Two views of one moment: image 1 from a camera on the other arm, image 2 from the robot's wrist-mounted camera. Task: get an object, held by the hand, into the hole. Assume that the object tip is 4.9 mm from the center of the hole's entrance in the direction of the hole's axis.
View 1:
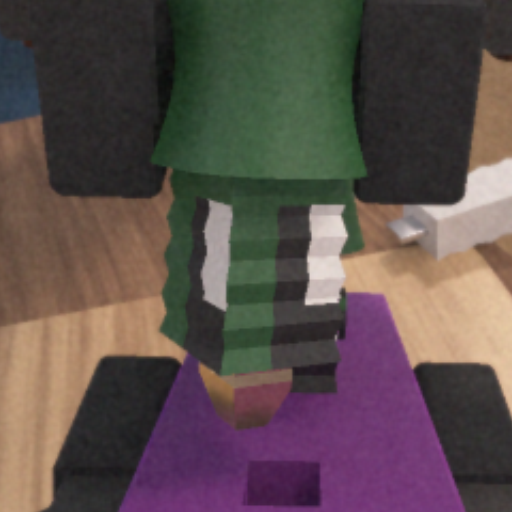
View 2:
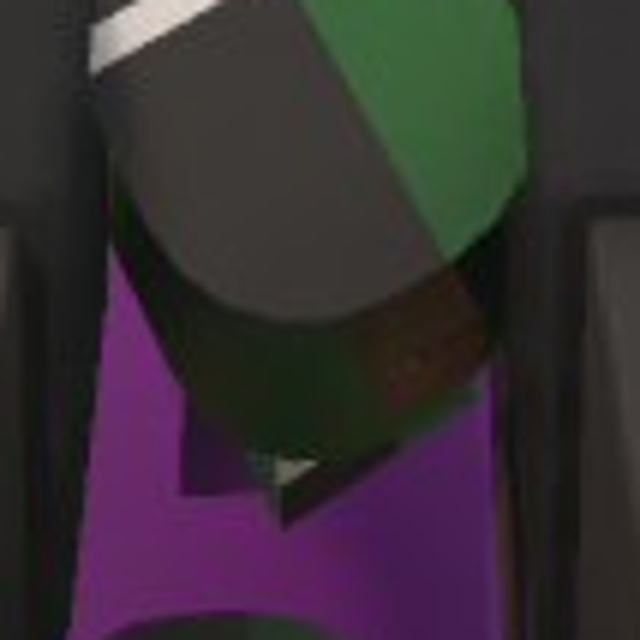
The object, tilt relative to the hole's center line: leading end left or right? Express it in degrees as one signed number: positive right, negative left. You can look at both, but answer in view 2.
1

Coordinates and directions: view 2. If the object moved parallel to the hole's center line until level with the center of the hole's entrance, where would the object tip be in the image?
[313, 407]

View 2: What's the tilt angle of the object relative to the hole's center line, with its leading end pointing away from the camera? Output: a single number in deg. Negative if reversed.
1

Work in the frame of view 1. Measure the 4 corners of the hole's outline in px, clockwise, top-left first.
[248, 460], [319, 461], [321, 507], [241, 505]

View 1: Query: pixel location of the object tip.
[241, 420]

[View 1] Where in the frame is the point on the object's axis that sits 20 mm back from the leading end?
[255, 183]

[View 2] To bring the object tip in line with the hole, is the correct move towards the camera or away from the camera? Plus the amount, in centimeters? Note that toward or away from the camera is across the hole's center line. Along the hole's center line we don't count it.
0.0 cm

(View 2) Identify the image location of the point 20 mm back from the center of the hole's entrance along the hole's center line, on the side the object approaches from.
[237, 243]

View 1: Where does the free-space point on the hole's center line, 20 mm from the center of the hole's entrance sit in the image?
[290, 242]

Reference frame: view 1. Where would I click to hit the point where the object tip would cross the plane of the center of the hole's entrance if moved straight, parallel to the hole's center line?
[239, 480]

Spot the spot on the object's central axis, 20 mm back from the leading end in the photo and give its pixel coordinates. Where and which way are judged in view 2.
[306, 214]

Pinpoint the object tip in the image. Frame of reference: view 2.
[313, 371]

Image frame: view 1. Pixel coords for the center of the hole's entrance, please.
[282, 482]

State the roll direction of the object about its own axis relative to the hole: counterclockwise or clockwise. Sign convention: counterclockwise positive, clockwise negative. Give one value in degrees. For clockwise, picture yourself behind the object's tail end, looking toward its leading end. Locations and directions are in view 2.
29

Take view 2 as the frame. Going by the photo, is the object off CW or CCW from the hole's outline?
It's off 29° CCW.

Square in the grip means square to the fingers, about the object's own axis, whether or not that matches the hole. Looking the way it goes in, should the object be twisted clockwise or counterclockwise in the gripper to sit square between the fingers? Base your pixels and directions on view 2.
It should be twisted clockwise in the gripper.

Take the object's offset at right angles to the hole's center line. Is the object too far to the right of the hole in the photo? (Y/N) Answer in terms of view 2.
Y

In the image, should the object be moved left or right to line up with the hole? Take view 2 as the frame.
Left

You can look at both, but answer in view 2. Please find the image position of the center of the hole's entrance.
[242, 404]
